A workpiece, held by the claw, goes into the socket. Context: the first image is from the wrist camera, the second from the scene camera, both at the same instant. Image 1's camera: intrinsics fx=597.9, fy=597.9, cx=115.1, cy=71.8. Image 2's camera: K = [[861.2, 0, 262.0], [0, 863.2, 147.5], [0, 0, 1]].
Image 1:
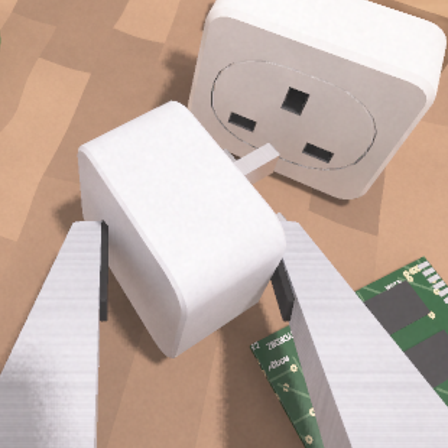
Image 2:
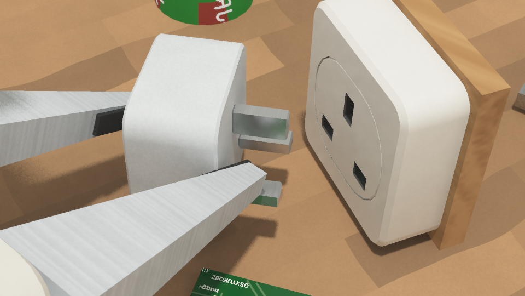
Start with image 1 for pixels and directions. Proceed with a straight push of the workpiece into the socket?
Not yet. Swing the workpiece's back end 32° right, pivoting on its leading end. Then slide it straight in.

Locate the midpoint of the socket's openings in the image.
(287, 118)

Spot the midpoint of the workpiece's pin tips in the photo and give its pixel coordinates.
(266, 172)

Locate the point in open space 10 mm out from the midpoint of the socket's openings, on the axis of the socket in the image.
(276, 146)

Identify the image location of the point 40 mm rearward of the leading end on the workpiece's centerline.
(130, 251)

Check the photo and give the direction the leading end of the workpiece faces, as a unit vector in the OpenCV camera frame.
[0.86, -0.39, 0.33]

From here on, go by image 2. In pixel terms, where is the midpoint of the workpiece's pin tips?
(287, 144)

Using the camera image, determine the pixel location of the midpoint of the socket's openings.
(345, 128)

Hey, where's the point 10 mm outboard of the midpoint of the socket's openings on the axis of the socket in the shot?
(315, 137)

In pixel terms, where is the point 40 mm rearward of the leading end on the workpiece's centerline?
(153, 127)

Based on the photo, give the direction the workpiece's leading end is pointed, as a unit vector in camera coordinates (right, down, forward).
[0.99, 0.13, -0.11]

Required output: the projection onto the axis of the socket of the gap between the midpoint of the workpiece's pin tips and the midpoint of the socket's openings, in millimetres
18.8 mm

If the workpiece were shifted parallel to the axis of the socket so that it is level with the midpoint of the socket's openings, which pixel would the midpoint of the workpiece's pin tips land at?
(345, 128)

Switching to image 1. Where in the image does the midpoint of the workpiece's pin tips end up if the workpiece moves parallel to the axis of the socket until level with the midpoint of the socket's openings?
(287, 118)
